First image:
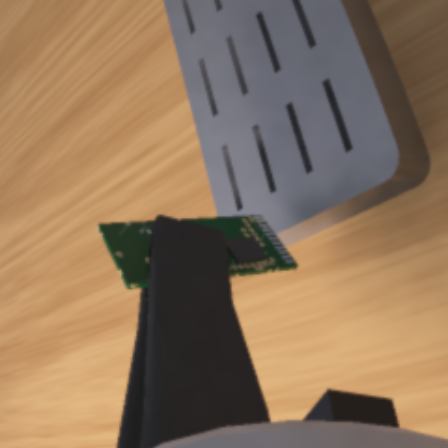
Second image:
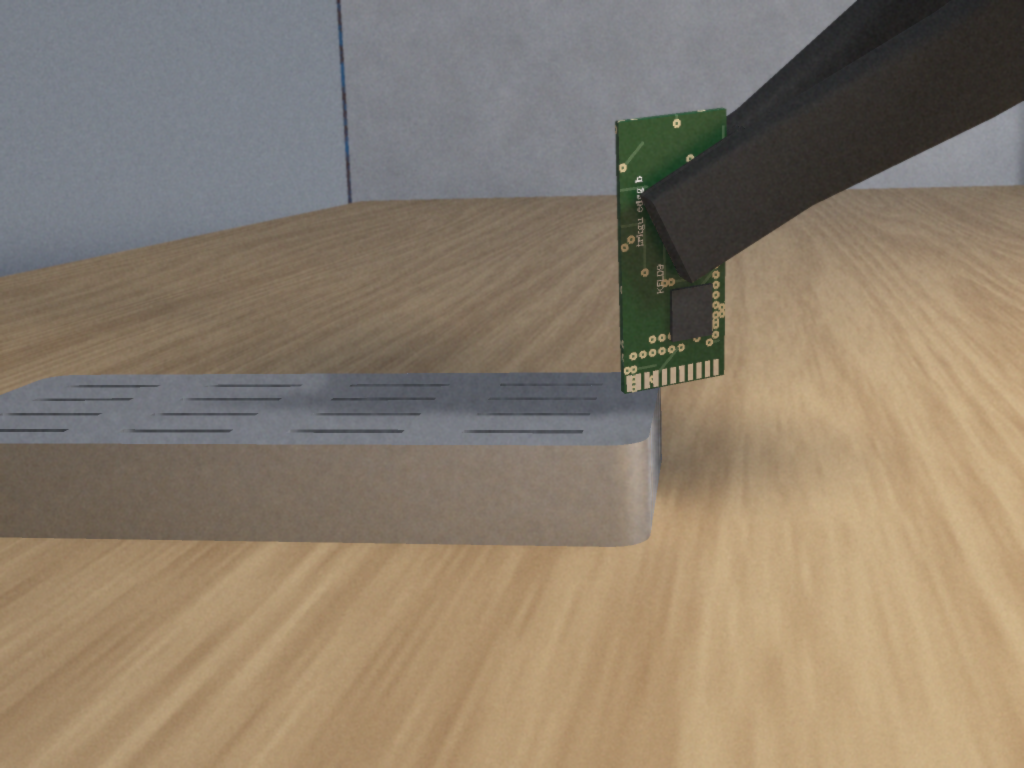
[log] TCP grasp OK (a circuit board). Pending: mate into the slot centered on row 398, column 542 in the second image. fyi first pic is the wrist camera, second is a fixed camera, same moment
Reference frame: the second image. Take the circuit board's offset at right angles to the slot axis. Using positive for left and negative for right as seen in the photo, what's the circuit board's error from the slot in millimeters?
-28.3 mm
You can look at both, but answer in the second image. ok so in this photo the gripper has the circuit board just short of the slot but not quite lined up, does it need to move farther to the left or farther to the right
farther to the left
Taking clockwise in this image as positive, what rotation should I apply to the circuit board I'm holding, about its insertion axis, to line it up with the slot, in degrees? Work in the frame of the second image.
+28°
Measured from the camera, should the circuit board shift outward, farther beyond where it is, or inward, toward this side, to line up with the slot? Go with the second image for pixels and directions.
Outward
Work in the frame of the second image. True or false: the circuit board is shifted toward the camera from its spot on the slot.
True
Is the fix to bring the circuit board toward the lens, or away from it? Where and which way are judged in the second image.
Away from the lens, 16.5 mm.
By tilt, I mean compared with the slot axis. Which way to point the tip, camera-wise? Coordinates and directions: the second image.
Toward the camera.
